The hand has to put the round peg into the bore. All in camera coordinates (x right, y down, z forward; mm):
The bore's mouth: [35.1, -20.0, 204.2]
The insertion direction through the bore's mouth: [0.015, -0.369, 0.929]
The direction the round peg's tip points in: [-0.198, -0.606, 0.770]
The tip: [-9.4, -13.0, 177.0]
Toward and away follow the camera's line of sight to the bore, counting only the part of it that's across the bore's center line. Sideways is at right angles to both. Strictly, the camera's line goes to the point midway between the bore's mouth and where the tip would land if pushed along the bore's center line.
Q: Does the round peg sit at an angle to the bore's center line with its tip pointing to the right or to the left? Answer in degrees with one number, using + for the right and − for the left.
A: -9
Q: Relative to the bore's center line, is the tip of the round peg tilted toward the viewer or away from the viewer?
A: Toward
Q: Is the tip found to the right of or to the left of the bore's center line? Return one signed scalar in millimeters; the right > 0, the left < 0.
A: -42.7
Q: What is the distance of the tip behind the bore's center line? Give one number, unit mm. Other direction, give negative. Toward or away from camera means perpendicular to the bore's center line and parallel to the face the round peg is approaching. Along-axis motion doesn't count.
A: -11.5
